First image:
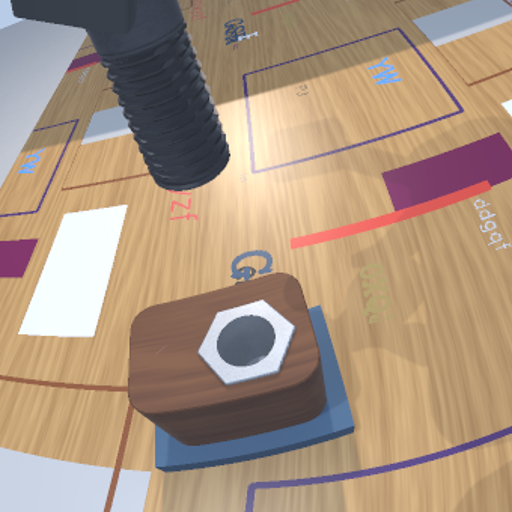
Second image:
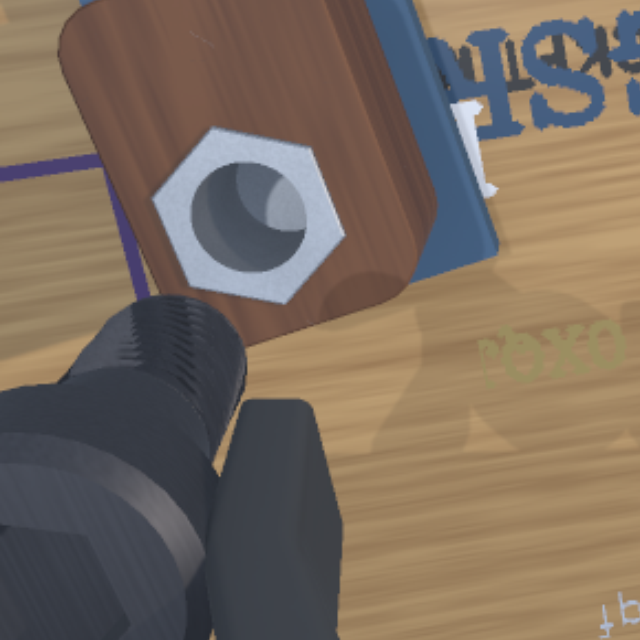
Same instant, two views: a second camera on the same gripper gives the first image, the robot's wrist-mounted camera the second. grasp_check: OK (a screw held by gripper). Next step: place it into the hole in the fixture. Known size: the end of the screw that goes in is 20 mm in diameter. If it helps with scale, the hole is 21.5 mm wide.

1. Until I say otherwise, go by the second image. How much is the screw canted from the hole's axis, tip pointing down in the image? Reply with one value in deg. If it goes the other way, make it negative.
0
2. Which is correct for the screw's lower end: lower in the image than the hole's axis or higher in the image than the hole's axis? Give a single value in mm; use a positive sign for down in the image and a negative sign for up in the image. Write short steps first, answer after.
Tip at (173, 362), hole at (248, 217)
Gap along the axis ≈ 83.6 mm
Pushed straight in, it lands at (284, 237)
Its miss has a component of 20.4 px down in the image
Scale that way ≈ 5.17 px/mm
Offset = 20.4 / 5.17 = 3.9 mm
=> 3.9
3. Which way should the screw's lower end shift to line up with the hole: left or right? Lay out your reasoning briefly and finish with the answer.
Tip at (173, 362), hole at (248, 217)
Gap along the axis ≈ 83.6 mm
Pushed straight in, it lands at (284, 237)
Its miss has a component of 33.4 px right
Scale that way ≈ 5.37 px/mm
Offset = 33.4 / 5.37 = 6.2 mm
=> Left
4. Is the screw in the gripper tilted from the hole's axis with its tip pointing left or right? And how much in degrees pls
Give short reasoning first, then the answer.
Tip at (173, 362)
50 mm back along its center line: (87, 502)
If it were straight, that would be at (48, 503)
The difference has a component of 38.3 px right
At about 10.28 px/mm, that's 38.3 / 10.28 = 3.7 mm
Its tail end leans asin(3.7 / 50) = 4° that way, so its tip points left
=> 4° left
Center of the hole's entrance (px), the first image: (245, 340)
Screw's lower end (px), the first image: (191, 165)
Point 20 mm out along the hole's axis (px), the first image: (233, 315)
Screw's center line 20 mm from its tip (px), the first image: (163, 94)
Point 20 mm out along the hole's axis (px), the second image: (226, 239)
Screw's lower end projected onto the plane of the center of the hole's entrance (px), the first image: (258, 325)
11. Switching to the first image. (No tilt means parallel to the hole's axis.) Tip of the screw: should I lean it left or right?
Right.
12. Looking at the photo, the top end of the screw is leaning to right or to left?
right
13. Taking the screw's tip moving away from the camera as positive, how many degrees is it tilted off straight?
-4°
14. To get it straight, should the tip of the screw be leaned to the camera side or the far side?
Lean it 4° to the far side.
